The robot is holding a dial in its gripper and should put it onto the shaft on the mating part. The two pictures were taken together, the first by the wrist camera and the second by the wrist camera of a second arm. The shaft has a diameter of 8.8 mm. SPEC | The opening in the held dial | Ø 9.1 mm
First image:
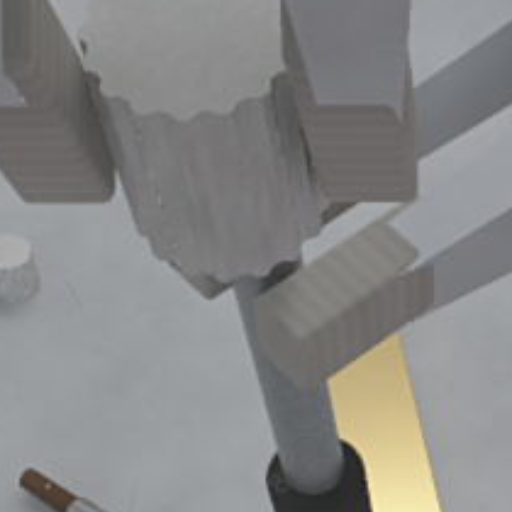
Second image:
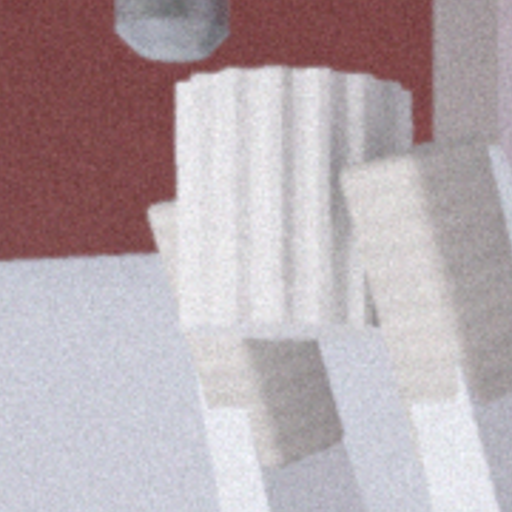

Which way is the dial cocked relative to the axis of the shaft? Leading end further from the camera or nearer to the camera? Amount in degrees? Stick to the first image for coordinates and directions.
Nearer, 1 degree
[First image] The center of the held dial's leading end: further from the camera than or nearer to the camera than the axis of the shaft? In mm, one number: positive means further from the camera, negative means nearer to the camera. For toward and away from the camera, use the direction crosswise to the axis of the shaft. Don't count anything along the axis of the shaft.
-11
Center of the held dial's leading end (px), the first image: (231, 201)
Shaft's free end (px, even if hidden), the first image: (233, 126)
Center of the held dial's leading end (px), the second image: (294, 93)
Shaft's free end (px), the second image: (173, 53)
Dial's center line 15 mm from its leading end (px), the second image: (295, 276)
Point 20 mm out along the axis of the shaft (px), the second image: (178, 310)
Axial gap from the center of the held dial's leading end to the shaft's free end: 2 mm
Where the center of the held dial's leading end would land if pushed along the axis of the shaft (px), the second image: (294, 72)
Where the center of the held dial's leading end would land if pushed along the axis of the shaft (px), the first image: (234, 214)
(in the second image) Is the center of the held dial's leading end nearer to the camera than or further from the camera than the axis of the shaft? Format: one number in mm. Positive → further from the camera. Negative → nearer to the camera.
6
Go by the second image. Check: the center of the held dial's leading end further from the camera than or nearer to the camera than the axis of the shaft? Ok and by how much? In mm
Further, 6 mm
